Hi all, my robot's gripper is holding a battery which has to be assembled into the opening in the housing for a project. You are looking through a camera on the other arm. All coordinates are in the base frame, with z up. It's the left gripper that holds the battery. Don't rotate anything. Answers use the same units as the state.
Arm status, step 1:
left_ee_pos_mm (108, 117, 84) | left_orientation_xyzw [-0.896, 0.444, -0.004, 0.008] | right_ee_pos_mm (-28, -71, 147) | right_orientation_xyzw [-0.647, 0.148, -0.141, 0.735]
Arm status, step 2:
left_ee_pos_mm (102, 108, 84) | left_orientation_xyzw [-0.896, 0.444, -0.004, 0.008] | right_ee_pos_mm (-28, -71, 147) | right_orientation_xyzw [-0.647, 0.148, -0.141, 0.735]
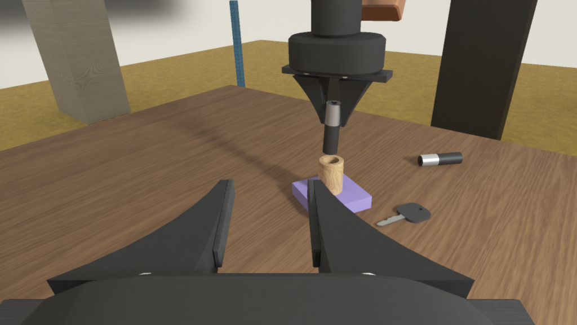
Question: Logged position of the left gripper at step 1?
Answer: (108, 117, 84)
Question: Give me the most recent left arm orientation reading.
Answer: [-0.896, 0.444, -0.004, 0.008]
